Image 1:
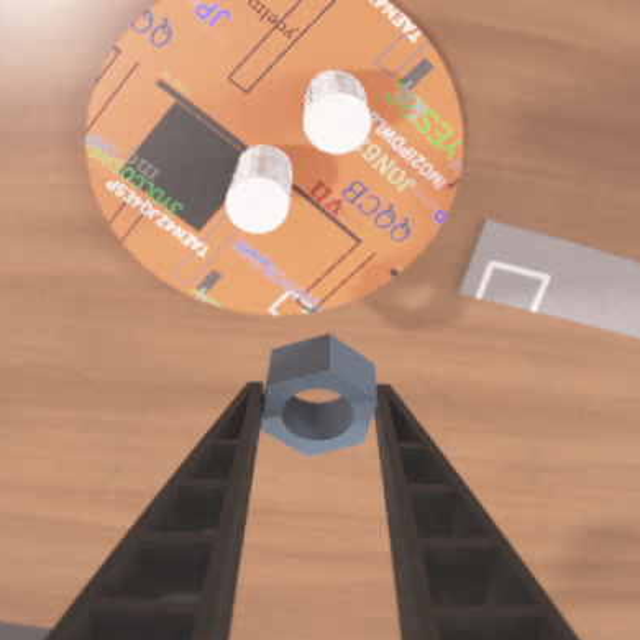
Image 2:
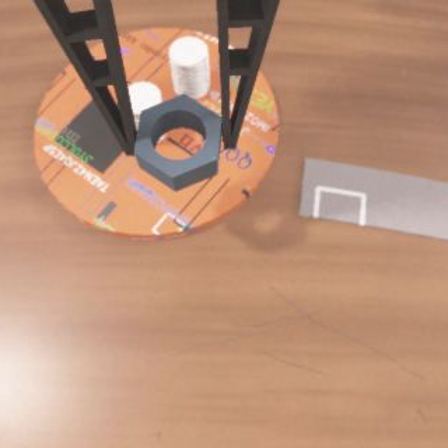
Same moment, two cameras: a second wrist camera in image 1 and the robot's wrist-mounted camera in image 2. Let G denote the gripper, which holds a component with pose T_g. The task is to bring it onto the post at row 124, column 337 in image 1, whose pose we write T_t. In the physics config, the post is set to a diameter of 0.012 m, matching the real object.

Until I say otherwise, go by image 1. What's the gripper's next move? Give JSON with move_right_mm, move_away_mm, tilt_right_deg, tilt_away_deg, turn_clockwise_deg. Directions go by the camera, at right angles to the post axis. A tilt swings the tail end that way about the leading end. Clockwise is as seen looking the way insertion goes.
{"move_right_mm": 3.7, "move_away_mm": -44.2, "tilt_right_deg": 0, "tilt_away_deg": -5, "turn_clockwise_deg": 0}
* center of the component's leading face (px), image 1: (318, 377)
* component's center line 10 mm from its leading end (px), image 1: (317, 415)
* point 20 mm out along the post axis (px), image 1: (339, 160)
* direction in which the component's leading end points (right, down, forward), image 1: [0.01, -0.73, 0.68]
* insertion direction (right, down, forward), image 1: [0.02, -0.67, 0.74]
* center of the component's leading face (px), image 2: (181, 151)
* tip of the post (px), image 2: (188, 50)
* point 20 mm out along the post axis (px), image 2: (183, 8)
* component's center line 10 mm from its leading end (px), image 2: (178, 134)
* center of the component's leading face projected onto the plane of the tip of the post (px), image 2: (185, 178)
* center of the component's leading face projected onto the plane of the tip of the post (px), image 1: (318, 332)
